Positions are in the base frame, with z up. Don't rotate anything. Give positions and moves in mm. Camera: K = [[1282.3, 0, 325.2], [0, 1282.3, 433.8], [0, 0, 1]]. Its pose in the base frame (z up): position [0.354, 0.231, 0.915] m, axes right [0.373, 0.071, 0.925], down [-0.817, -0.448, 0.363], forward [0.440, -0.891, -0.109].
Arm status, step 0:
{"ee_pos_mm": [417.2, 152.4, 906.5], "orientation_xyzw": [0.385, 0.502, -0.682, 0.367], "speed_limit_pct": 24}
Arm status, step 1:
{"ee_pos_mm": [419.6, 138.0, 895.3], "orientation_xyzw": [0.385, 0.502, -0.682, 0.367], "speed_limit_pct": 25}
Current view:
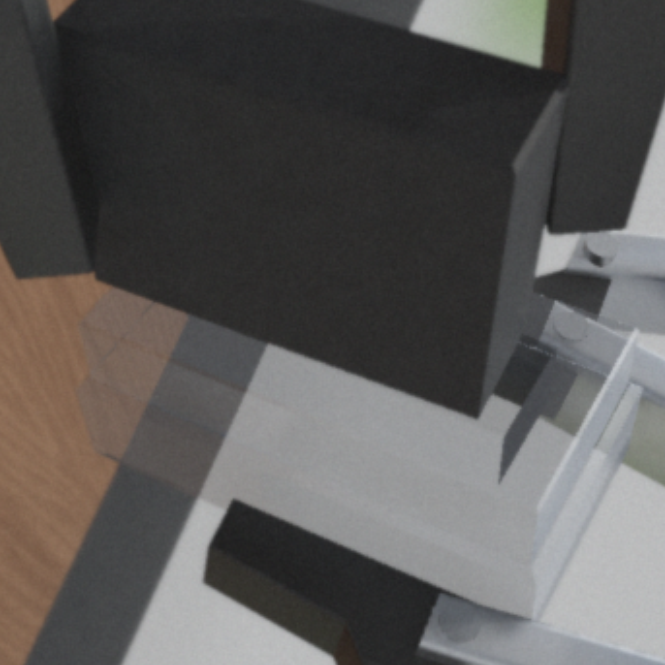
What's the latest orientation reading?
[0.385, 0.502, -0.682, 0.367]
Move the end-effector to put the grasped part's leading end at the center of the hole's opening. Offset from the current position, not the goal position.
[8.5, -13.8, 3.0]
